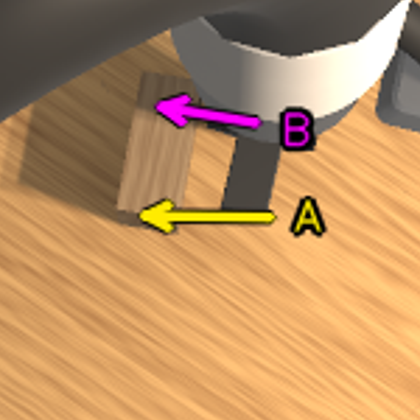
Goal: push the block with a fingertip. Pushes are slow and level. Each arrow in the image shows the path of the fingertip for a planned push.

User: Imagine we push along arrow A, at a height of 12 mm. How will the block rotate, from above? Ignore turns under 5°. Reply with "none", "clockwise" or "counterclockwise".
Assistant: clockwise
